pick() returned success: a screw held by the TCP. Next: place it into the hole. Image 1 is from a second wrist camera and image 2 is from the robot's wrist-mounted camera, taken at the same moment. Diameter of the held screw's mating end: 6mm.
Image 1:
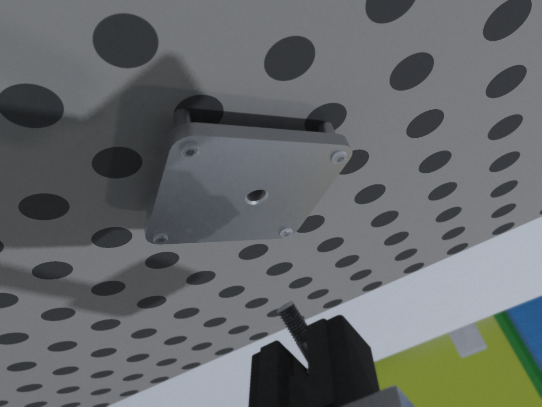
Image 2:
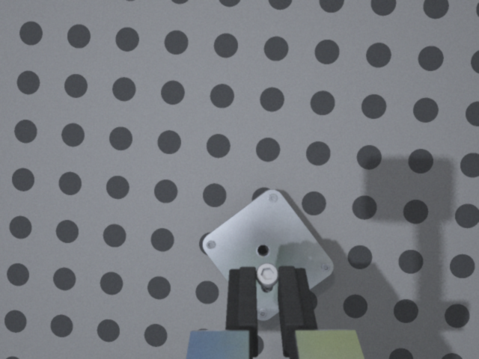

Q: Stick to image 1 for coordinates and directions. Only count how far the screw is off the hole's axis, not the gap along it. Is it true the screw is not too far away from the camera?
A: Yes
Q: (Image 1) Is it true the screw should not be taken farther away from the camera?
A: No
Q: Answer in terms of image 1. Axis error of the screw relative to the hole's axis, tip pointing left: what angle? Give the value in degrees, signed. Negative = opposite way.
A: 14
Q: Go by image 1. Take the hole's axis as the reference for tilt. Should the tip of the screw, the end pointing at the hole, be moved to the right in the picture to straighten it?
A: Yes
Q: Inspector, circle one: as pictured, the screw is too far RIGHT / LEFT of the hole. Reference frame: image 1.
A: Left
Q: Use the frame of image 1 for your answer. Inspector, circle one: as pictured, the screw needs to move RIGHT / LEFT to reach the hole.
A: Right
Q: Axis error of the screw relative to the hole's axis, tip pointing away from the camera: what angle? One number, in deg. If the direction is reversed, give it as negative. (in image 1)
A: -30
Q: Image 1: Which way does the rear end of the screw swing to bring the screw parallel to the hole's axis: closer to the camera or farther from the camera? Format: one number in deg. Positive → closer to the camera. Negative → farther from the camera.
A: 30
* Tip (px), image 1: [284, 306]
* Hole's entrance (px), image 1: [256, 197]
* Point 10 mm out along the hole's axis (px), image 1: [264, 220]
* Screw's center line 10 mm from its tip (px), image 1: [302, 335]
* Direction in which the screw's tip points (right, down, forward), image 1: [-0.52, -0.85, 0.03]
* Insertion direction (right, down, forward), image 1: [-0.27, -0.80, 0.53]
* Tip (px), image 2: [266, 286]
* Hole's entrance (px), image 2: [263, 250]
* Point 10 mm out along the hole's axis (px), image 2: [263, 255]
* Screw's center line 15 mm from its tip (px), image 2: [267, 278]
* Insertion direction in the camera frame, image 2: [0.04, -0.03, 1.00]
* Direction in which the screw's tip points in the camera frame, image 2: [0.07, 0.51, 0.86]
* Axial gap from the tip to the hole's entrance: 43 mm
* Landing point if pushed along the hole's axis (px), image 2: [263, 259]
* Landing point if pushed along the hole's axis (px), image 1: [249, 191]
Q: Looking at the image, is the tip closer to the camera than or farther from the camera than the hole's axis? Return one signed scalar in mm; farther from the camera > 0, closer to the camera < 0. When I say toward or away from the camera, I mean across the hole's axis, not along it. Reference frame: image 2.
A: 5
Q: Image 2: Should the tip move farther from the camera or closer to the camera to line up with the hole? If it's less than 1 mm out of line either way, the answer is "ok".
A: Closer
